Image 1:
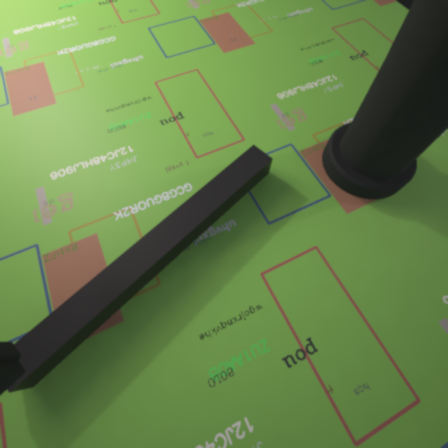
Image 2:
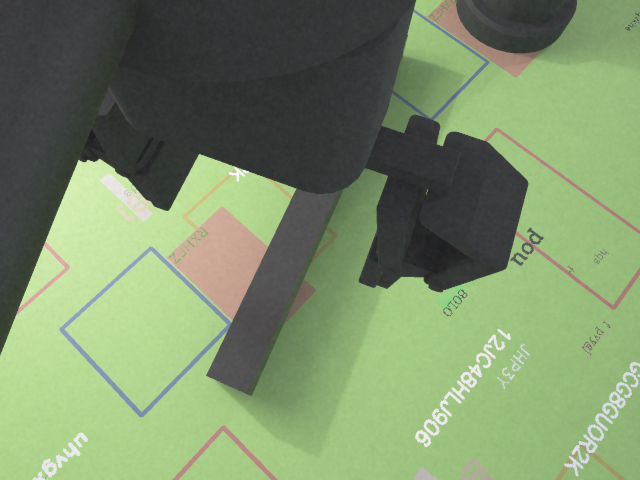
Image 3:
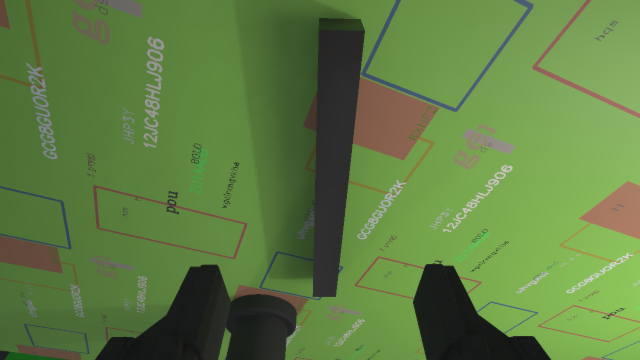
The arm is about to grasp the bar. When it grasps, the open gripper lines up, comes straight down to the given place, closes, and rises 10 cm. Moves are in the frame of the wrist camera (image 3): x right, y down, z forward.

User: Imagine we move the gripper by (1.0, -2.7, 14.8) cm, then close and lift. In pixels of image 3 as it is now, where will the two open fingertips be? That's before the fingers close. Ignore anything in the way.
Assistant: (288, 195) and (376, 195)

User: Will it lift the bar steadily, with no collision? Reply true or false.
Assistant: true
